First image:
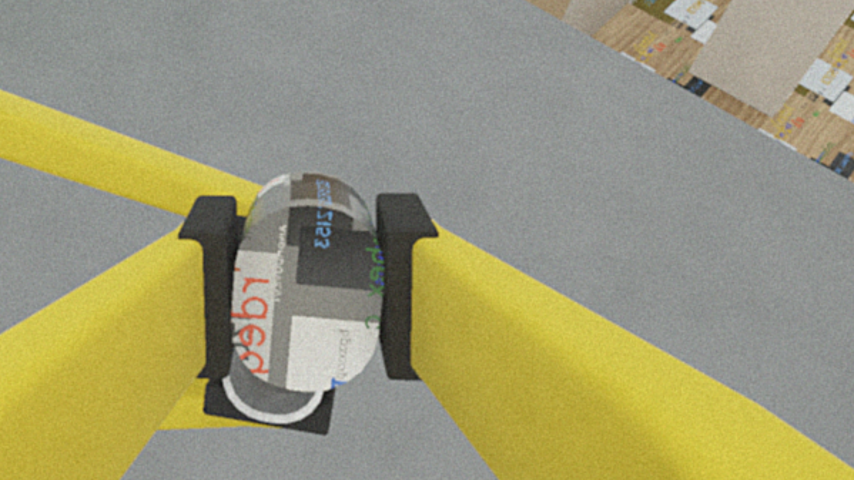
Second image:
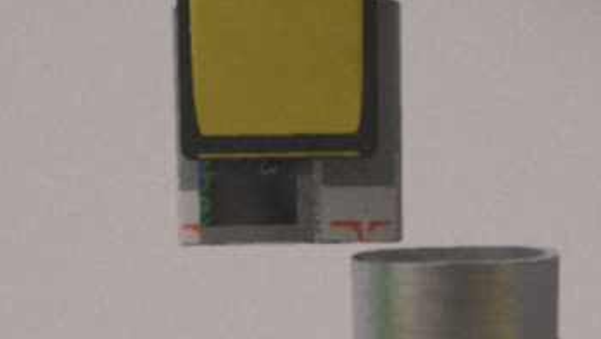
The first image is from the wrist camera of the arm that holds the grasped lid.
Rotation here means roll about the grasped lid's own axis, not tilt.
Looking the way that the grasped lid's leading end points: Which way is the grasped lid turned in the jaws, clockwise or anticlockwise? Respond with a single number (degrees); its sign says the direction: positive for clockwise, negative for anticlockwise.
5
